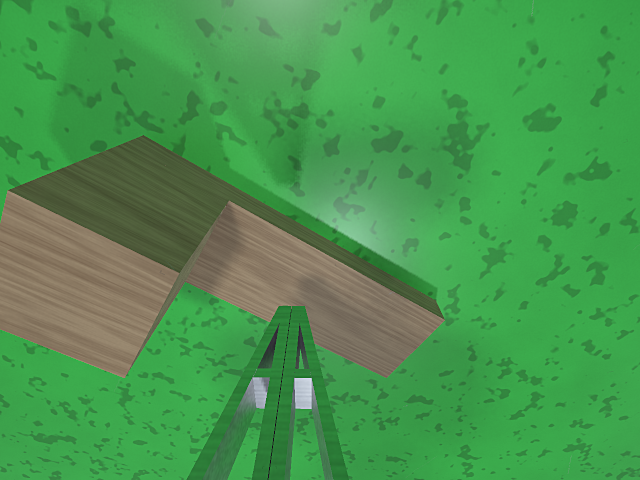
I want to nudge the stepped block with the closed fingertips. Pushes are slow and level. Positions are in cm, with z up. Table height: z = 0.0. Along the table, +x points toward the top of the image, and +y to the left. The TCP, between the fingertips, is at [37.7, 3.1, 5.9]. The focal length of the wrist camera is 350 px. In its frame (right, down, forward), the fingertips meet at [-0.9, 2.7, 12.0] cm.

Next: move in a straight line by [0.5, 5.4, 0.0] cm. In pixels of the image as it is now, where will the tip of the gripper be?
[132, 305]

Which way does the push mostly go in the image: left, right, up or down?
left

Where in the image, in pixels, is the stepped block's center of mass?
[215, 262]

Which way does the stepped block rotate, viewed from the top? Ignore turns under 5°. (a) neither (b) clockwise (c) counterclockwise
a

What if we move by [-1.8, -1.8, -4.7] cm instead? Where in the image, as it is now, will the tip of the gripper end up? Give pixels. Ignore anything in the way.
[337, 284]

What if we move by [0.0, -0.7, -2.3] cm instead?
[315, 280]
